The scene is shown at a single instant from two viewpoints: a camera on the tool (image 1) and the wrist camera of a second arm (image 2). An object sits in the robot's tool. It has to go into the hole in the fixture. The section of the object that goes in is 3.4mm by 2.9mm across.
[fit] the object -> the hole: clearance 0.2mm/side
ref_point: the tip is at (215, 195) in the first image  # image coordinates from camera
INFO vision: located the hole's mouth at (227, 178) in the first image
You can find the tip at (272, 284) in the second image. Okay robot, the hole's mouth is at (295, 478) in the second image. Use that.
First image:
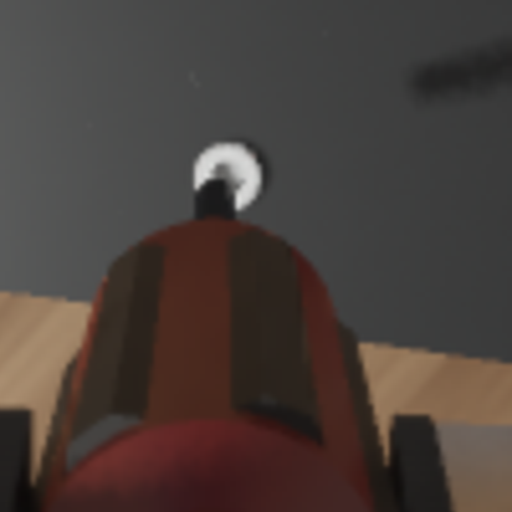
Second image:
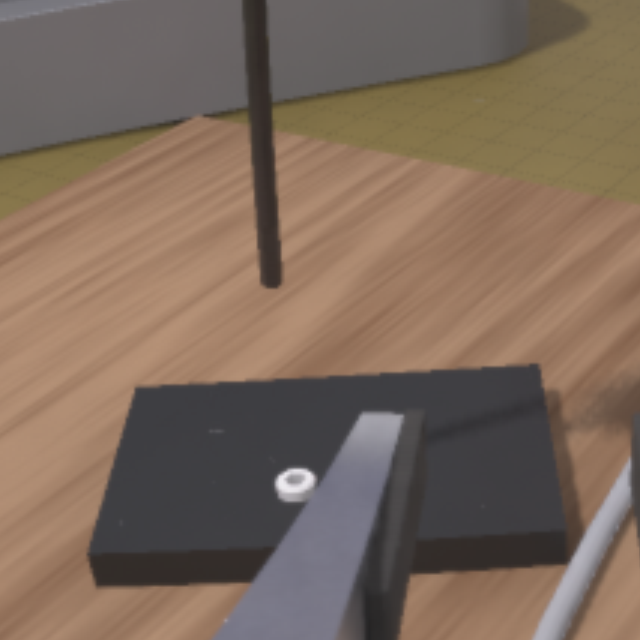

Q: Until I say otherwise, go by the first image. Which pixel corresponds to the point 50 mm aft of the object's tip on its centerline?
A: (213, 313)
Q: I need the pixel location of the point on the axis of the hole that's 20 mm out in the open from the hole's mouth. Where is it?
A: (218, 204)
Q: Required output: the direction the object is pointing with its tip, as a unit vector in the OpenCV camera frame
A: [0.01, -0.14, 0.99]
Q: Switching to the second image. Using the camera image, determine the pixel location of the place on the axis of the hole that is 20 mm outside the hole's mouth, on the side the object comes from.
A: (280, 371)
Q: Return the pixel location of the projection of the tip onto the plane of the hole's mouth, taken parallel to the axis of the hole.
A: (296, 469)
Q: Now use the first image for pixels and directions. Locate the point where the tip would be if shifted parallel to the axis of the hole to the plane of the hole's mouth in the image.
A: (231, 151)
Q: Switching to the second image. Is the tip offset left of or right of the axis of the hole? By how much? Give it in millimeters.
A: Right, 0.4 mm
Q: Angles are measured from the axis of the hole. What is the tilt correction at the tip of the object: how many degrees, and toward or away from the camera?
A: 2° toward the camera
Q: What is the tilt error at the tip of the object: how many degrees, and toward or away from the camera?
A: 2° away from the camera
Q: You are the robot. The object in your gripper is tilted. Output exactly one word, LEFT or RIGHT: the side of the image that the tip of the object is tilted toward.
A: LEFT
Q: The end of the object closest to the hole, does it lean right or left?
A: It leans left.
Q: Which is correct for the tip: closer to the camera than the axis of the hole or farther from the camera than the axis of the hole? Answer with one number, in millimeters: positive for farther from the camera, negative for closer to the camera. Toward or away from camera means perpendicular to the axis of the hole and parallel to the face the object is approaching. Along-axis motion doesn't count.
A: 2.5
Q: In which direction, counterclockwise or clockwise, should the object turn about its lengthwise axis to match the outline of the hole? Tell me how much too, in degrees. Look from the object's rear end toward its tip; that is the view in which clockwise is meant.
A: Can't tell exactly from this view: probably between 27° clockwise and 7° counterclockwise. A closer look or another angle would help.
